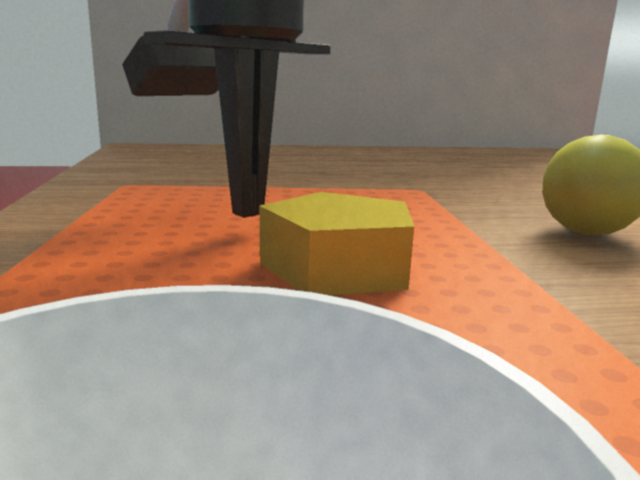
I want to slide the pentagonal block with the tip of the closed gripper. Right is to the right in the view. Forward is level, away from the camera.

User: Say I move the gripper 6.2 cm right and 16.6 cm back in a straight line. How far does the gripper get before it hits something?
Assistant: About 4.3 cm
